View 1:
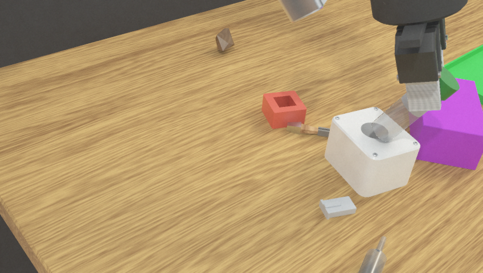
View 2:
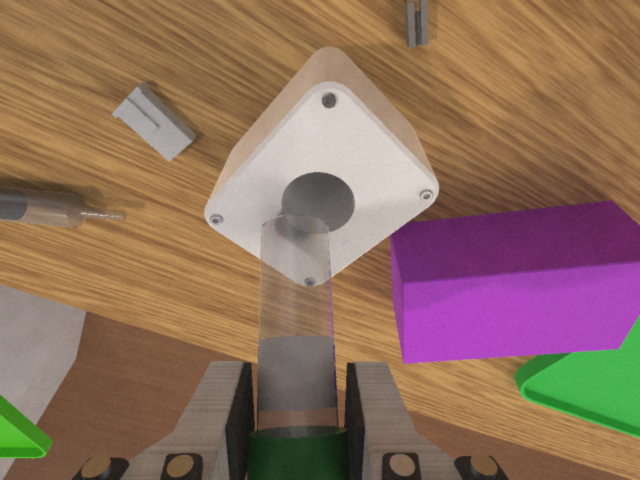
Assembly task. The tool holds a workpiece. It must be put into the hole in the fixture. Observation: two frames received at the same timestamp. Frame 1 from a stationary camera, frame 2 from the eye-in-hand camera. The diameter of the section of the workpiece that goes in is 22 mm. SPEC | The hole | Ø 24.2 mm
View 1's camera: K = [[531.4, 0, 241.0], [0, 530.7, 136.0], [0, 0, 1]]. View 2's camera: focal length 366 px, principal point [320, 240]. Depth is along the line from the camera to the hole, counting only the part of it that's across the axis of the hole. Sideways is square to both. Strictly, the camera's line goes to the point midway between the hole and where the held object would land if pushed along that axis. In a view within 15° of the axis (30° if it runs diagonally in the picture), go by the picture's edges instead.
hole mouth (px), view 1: [374, 130]
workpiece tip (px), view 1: [380, 132]
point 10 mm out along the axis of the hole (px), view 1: [377, 121]
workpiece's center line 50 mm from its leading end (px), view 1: [424, 95]
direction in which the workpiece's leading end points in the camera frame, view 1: [-0.55, 0.58, 0.60]
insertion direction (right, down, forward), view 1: [-0.07, 0.79, 0.61]
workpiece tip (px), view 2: [294, 226]
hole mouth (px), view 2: [318, 204]
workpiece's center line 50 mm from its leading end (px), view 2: [297, 392]
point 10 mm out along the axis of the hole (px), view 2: [317, 223]
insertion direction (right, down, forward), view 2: [0.02, -0.63, 0.77]
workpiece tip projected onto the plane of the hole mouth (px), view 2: [296, 217]
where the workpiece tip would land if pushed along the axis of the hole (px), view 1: [379, 136]
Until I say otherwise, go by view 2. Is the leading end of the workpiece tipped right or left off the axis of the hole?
left
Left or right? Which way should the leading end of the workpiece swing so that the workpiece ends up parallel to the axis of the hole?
right
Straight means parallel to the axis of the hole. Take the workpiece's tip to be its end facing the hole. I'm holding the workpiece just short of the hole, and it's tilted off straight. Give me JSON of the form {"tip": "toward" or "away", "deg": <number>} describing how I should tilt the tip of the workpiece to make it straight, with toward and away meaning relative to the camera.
{"tip": "away", "deg": 30}
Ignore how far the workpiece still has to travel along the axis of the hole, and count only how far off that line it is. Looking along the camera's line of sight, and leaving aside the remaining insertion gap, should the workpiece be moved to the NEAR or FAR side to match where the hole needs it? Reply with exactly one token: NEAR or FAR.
NEAR
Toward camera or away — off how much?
5.9 mm away from the camera.
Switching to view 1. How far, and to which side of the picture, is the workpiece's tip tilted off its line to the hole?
30° to the left
